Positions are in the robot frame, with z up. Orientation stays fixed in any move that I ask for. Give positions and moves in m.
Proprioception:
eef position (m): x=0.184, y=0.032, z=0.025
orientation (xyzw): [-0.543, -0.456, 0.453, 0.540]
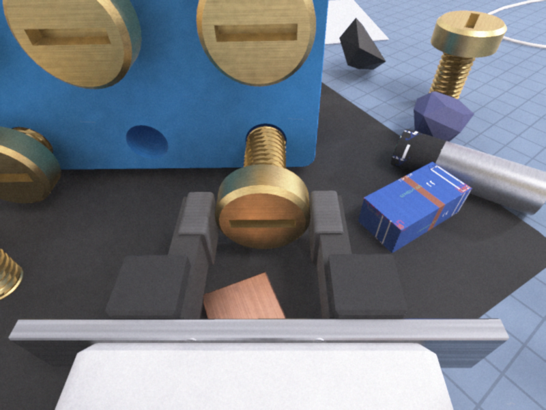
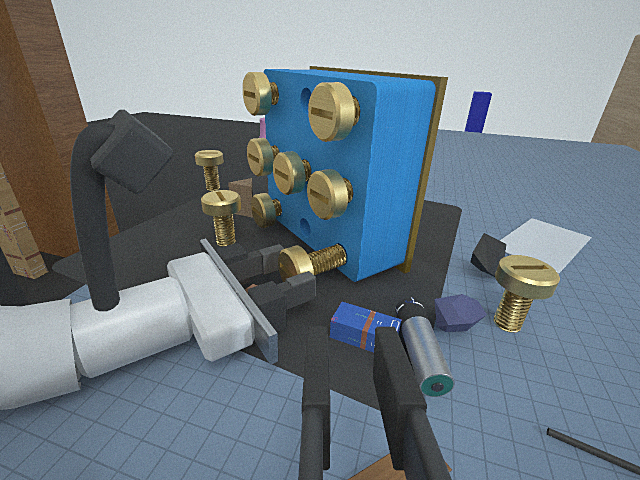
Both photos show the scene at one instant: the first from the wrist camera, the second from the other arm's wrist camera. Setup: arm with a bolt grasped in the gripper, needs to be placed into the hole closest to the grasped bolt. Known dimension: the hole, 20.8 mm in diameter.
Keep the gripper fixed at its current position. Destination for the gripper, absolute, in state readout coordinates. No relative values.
x=0.184, y=0.032, z=0.025
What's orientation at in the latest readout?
[-0.543, -0.456, 0.453, 0.540]
